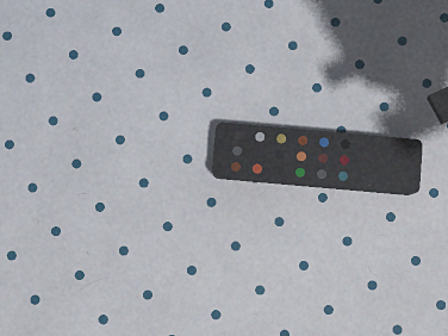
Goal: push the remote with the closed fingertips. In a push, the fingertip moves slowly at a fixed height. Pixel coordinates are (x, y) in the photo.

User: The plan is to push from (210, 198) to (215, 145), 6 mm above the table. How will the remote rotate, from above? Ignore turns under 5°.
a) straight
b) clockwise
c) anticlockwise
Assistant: b
